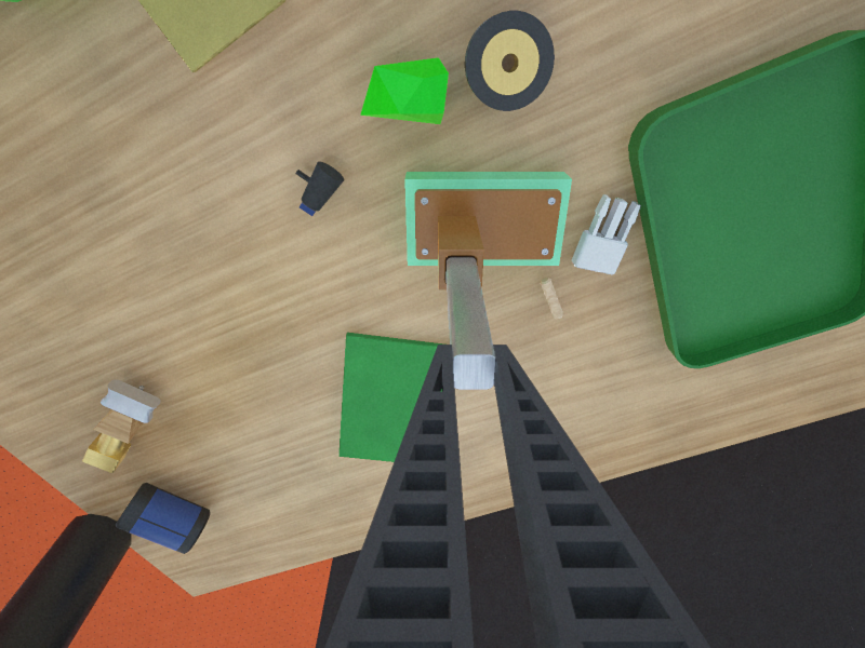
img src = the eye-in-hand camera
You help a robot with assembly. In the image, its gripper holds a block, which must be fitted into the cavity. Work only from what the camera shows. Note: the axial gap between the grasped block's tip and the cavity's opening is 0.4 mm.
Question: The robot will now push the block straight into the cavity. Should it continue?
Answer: Yes. It's lined up and straight, so slide it straight in.
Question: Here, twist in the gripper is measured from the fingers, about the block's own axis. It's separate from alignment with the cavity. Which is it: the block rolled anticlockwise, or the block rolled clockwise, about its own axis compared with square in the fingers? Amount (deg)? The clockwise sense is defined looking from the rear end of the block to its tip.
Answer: 0 degrees
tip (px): (460, 271)
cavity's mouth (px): (460, 270)
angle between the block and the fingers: 0 degrees
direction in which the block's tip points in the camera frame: [0.00, -0.51, 0.86]
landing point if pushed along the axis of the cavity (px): (460, 270)
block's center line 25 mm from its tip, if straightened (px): (464, 295)
